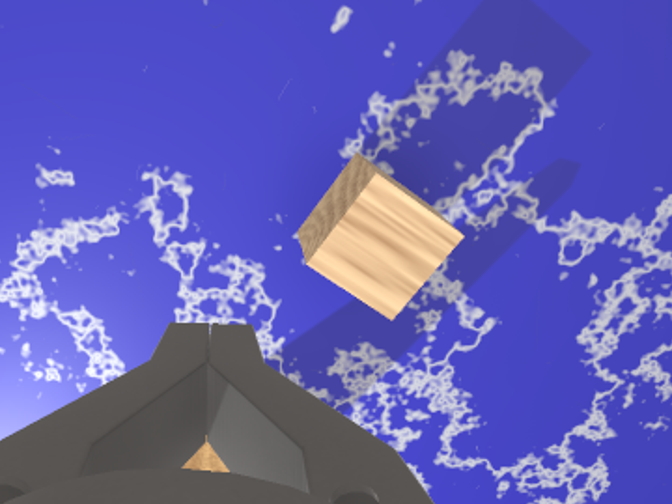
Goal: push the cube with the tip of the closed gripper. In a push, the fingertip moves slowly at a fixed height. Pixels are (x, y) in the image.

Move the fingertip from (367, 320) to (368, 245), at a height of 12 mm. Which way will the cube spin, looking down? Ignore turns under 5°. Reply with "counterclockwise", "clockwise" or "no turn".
counterclockwise
